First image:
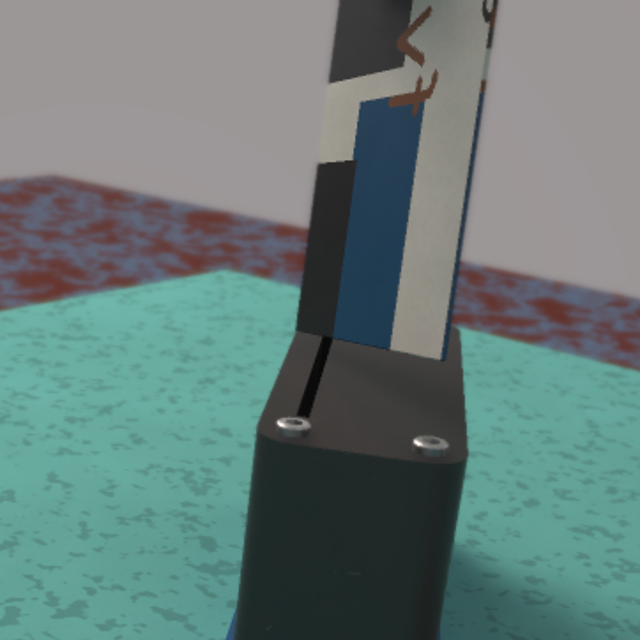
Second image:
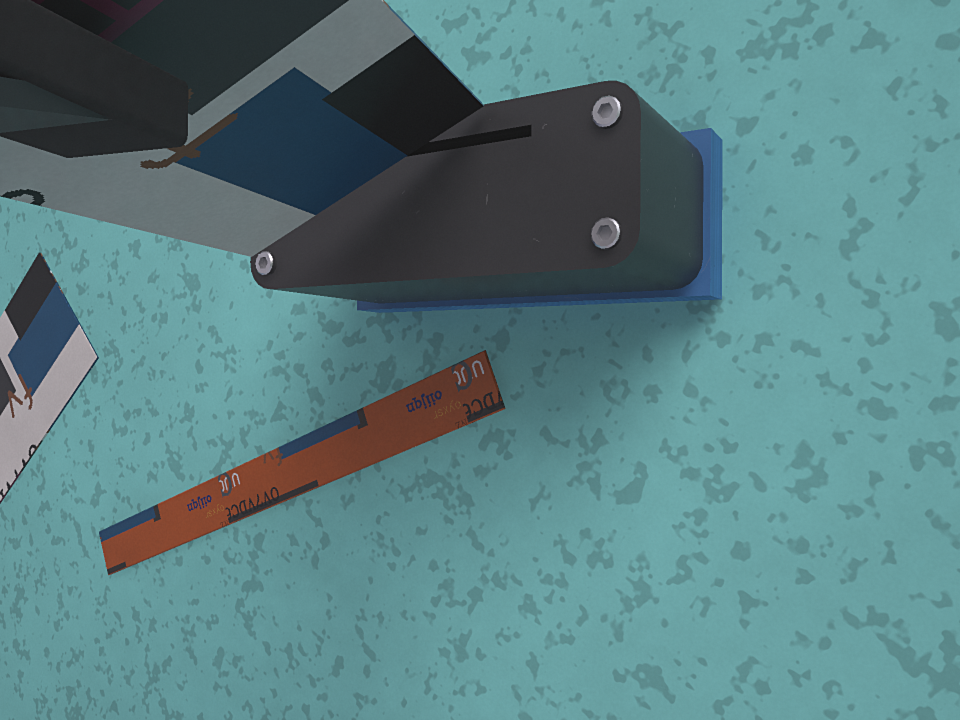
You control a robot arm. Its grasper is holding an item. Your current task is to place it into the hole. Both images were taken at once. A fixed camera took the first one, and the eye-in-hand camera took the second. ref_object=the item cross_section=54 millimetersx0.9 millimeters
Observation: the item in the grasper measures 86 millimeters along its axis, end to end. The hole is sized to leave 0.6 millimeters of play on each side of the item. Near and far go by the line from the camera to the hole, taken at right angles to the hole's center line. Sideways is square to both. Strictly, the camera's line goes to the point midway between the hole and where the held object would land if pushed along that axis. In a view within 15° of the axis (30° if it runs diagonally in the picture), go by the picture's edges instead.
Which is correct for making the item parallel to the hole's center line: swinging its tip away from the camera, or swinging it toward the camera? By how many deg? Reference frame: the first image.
away, 12.1 degrees
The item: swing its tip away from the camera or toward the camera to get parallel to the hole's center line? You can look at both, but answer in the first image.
away
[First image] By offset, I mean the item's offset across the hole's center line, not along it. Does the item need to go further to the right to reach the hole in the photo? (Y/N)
N
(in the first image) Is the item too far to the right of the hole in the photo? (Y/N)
Y
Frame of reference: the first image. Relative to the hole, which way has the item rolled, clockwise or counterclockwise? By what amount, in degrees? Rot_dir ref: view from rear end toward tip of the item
counterclockwise, 27.6 degrees
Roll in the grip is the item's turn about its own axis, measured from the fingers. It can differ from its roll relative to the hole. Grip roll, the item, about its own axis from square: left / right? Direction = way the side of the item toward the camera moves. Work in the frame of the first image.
right
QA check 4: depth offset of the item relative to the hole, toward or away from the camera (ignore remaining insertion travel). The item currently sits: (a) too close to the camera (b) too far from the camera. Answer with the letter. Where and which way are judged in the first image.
a
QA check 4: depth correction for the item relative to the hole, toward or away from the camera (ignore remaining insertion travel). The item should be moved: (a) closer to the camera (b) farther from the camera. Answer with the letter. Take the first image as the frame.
b
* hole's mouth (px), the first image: [317, 369]
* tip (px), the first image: [361, 344]
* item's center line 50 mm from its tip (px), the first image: [403, 40]
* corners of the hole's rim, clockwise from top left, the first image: [324, 331], [334, 333], [309, 417], [296, 415]
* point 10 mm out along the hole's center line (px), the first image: [324, 313]
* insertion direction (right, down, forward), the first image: [-0.06, 0.94, 0.32]
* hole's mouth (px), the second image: [403, 151]
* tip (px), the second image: [361, 183]
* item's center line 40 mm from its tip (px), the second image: [228, 116]
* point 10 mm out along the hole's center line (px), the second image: [370, 138]
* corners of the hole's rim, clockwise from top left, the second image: [297, 164], [529, 124], [529, 136], [297, 174]
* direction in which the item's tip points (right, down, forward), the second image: [0.32, 0.02, 0.95]
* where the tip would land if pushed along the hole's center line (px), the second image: [383, 190]
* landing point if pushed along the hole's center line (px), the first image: [356, 382]
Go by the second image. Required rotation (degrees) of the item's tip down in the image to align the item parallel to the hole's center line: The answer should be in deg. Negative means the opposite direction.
-4.7
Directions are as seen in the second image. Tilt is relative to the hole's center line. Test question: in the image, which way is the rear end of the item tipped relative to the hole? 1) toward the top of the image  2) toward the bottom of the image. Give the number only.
1
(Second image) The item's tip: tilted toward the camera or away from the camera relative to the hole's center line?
away
